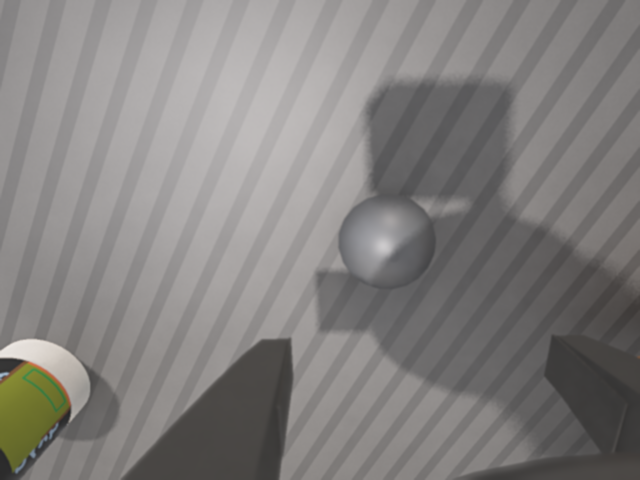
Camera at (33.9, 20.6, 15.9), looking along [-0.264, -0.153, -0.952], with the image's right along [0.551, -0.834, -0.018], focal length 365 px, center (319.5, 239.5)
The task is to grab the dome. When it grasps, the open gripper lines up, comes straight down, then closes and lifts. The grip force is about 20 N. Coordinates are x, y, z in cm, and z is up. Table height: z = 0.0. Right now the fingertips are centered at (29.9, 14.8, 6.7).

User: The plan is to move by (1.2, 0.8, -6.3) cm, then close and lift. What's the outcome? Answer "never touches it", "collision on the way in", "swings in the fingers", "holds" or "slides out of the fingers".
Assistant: holds

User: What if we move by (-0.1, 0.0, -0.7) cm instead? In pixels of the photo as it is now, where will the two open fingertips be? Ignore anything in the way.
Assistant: (292, 347) and (532, 344)

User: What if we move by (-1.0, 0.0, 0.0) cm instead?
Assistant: (273, 382) and (521, 379)

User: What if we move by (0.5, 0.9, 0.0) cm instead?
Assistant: (275, 329) and (536, 326)

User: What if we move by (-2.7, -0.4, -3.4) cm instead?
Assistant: (273, 360) and (458, 358)

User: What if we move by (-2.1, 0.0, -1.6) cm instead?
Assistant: (265, 371) and (477, 368)

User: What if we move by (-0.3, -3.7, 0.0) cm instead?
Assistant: (387, 420) and (630, 419)

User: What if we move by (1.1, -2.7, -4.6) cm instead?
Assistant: (370, 303) and (550, 300)
